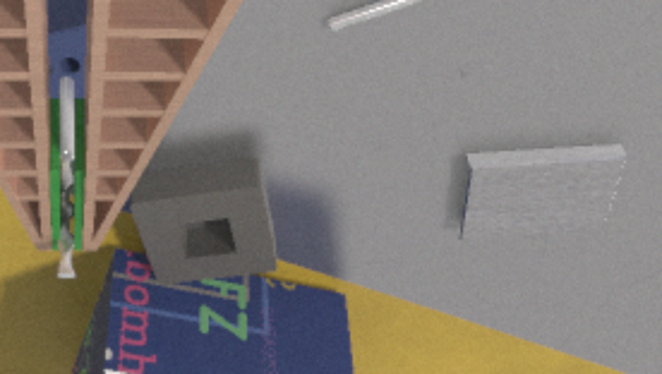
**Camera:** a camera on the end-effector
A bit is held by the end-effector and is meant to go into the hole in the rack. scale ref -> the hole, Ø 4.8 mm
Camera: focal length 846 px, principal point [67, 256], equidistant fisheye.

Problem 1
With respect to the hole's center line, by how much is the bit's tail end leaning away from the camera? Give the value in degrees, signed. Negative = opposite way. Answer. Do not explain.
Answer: -1
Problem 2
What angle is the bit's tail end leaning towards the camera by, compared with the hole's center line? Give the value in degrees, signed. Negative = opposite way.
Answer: 1
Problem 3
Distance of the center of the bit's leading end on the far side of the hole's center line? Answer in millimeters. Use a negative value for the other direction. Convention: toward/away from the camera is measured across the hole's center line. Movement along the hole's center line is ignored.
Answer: -0.6
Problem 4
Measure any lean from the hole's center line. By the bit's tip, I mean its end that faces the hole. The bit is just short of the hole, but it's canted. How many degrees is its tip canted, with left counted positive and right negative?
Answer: +6°
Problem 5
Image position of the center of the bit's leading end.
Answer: [66, 81]
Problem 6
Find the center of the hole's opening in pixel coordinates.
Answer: [69, 65]
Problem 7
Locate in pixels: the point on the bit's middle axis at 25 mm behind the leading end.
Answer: [66, 158]
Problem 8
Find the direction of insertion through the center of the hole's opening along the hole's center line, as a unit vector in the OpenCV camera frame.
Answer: [0.11, -0.77, 0.63]
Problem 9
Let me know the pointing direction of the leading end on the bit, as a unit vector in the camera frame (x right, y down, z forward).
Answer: [0.00, -0.77, 0.64]
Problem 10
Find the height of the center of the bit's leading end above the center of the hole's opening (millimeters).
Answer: 6.6
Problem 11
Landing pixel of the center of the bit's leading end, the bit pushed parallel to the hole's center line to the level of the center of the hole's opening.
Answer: [69, 63]
